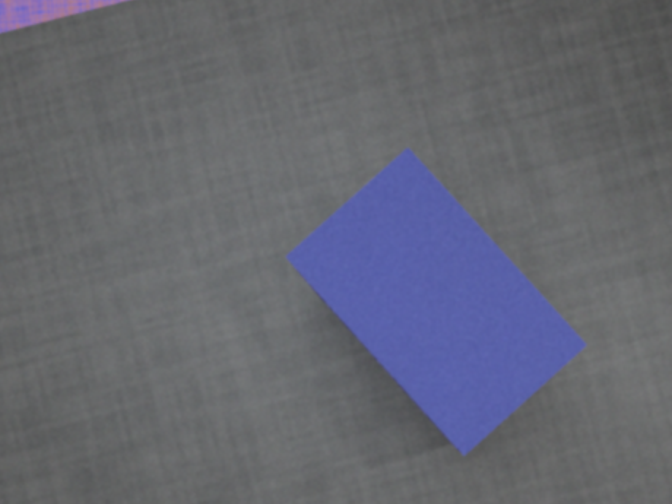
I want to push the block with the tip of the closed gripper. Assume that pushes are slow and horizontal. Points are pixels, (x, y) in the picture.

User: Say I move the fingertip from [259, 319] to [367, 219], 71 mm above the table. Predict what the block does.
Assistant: It slides, and turns clockwise by about 30° (seen from above).
